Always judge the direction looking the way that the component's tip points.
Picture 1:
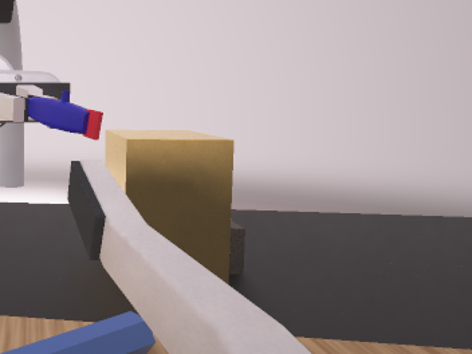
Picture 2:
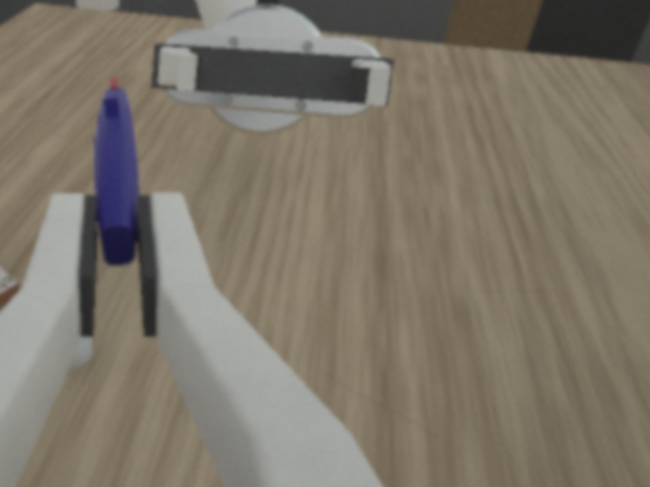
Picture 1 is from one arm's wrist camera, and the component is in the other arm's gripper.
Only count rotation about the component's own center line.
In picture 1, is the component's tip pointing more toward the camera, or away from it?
toward
